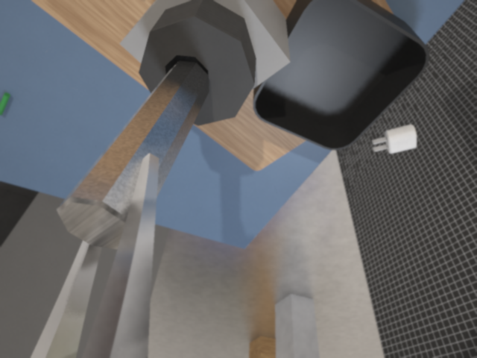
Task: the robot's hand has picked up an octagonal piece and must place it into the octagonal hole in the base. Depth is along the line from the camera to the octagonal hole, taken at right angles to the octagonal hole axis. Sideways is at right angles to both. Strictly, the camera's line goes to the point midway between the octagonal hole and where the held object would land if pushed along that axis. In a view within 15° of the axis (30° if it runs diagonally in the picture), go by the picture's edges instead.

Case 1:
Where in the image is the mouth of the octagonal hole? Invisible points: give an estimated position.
(187, 76)

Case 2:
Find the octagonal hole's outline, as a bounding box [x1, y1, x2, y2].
[165, 55, 208, 95]

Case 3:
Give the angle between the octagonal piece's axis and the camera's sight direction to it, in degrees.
29

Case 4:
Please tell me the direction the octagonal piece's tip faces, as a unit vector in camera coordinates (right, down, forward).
[0.13, -0.65, 0.74]

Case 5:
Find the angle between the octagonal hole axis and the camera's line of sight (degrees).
31

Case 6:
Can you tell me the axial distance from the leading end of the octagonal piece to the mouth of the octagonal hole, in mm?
1.5

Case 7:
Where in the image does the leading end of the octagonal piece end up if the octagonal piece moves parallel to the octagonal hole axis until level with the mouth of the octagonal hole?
(190, 79)

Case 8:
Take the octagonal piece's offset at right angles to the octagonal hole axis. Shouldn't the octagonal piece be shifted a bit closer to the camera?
Yes

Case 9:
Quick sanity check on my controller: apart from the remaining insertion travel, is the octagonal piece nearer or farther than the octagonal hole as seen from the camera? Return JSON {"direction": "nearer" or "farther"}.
{"direction": "farther"}

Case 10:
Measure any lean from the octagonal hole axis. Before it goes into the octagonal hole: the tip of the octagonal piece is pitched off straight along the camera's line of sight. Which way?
Away from the lens

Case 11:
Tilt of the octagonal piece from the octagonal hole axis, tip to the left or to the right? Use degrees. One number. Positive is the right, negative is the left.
6

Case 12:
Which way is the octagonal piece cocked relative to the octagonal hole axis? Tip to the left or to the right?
Right

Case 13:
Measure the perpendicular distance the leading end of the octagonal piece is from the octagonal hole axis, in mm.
2.7

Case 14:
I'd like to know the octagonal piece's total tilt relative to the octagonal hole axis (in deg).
7
